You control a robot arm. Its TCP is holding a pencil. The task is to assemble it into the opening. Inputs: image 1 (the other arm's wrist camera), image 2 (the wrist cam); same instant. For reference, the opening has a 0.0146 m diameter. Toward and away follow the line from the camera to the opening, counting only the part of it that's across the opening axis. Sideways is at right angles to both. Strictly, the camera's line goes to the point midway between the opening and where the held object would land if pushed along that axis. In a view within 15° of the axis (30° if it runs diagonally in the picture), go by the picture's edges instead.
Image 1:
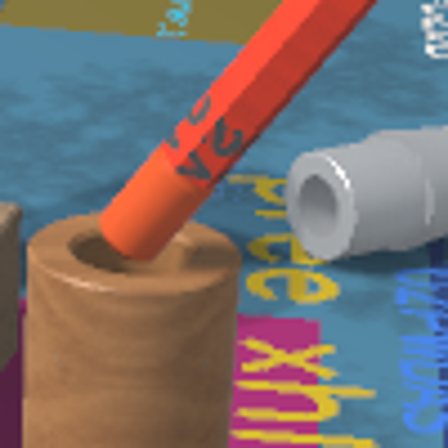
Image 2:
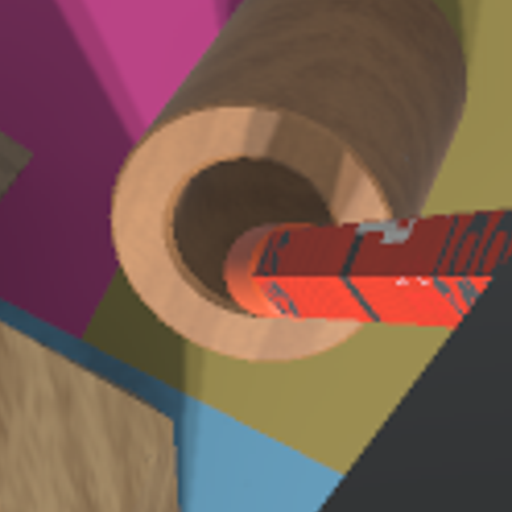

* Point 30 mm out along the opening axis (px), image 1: (147, 3)
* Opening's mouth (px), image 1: (135, 249)
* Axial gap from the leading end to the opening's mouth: 2 mm
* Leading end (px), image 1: (123, 242)
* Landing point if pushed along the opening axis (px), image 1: (122, 257)
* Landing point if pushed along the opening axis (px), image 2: (274, 262)
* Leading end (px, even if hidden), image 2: (269, 271)
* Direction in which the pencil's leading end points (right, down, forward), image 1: [-0.62, 0.62, 0.48]
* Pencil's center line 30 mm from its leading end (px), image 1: (276, 64)
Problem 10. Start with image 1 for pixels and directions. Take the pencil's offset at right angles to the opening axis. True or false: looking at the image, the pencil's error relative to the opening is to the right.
False
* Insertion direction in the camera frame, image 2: [0.01, -0.47, 0.88]
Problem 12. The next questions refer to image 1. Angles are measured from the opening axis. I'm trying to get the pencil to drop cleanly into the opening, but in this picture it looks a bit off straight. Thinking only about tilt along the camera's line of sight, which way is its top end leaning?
Toward the camera
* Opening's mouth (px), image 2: (252, 236)
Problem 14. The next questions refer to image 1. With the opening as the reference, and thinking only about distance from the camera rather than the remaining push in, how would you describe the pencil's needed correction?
Further from the camera
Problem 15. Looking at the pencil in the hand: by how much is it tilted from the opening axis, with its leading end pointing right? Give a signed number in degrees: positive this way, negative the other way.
-33
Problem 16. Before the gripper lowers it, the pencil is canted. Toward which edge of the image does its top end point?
Right
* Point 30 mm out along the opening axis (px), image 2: (163, 392)
